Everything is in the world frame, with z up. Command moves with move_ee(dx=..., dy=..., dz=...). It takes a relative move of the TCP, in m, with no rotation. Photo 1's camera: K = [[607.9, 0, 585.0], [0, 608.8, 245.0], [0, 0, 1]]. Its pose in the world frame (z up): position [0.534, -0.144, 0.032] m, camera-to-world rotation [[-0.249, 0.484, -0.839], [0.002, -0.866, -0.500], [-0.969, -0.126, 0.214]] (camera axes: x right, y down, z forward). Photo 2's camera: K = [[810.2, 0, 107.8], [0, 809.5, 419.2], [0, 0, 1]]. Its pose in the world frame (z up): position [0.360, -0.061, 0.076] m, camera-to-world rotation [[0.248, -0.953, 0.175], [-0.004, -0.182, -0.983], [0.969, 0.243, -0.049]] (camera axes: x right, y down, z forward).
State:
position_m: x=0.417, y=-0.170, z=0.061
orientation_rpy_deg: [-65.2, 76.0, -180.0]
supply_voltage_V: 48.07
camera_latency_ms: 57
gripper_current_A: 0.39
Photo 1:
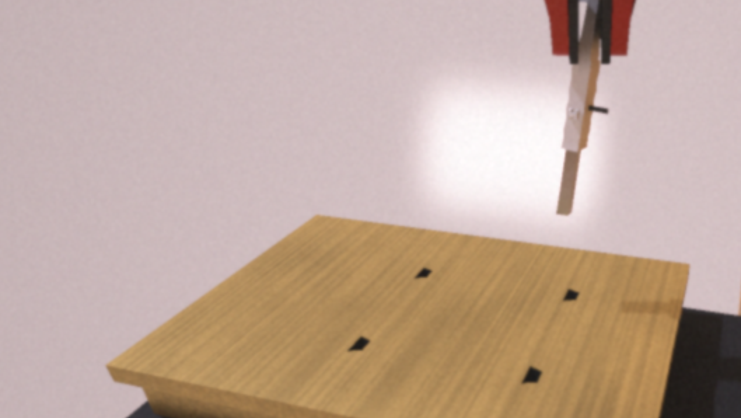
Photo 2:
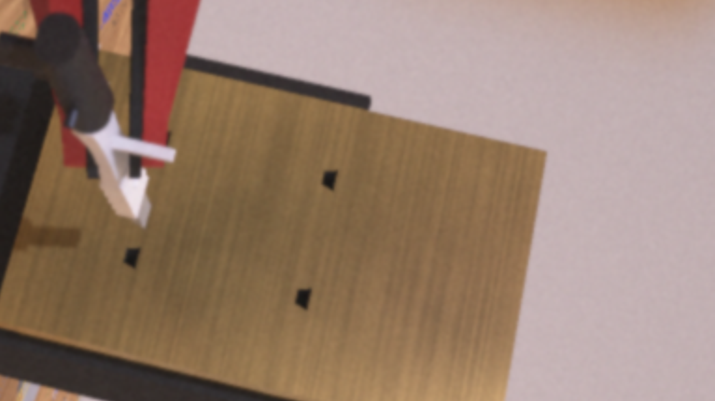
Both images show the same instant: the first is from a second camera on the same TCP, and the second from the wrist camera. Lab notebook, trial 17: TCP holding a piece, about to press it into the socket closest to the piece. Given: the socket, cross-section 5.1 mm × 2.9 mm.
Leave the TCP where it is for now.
move_ee(dx=0.000, dy=0.000, dz=0.000)
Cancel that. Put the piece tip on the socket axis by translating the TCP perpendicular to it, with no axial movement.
move_ee(dx=0.000, dy=0.000, dz=-0.001)
